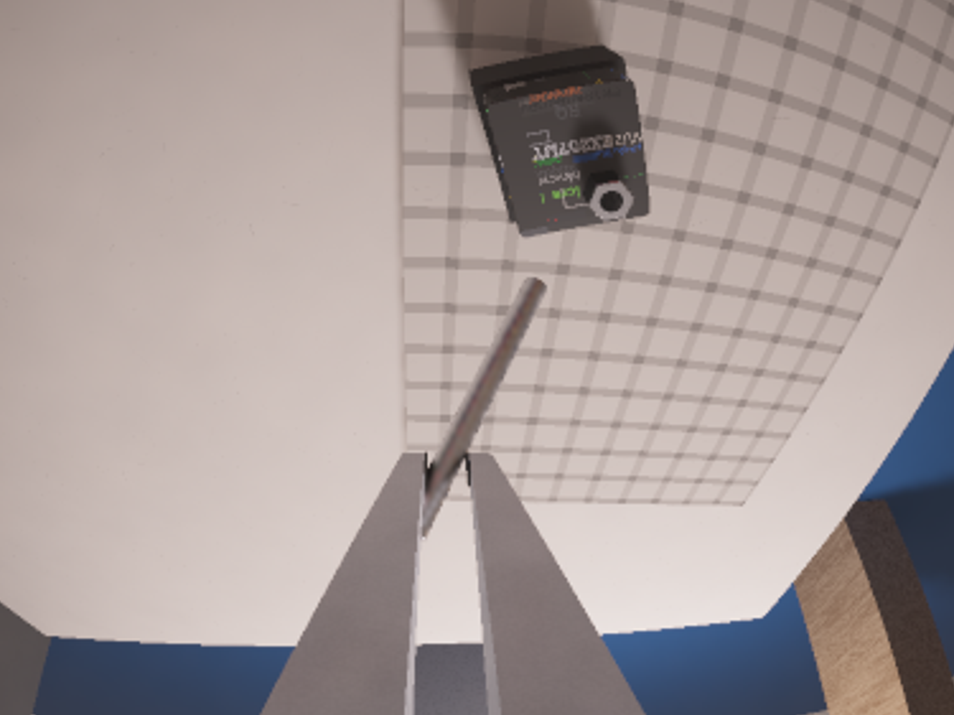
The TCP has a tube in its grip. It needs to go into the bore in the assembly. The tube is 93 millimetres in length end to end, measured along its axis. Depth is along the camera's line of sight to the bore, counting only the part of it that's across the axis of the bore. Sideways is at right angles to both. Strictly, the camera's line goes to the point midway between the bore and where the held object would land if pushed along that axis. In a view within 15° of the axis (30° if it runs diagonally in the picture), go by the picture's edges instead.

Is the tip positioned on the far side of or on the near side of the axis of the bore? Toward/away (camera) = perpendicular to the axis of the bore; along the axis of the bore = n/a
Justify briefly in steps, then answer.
Tip at (535, 285), bore at (611, 201)
Gap along the axis ≈ 21.8 mm
Pushed straight in, it lands at (528, 254)
Its miss has a component of 24.1 px to the far side
Scale that way ≈ 2.41 px/mm
Offset = 24.1 / 2.41 = 10.0 mm
Final answer: far side
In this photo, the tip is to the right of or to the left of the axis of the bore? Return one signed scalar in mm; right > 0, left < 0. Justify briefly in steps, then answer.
Tip at (535, 285), bore at (611, 201)
Gap along the axis ≈ 21.8 mm
Pushed straight in, it lands at (528, 254)
Its miss has a component of 96.9 px left
Scale that way ≈ 2.76 px/mm
Offset = 96.9 / 2.76 = 35.1 mm
Final answer: -35.1
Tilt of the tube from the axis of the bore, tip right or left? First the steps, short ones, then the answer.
Tip at (535, 285)
50 mm back along its center line: (474, 406)
If it were straight, that would be at (556, 383)
The difference has a component of 91.4 px left
At about 3.42 px/mm, that's 91.4 / 3.42 = 26.7 mm
Its rear end leans asin(26.7 / 50) = 32° that way, so its tip points right
Final answer: right
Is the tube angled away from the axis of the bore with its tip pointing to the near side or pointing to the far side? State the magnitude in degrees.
9° to the near side
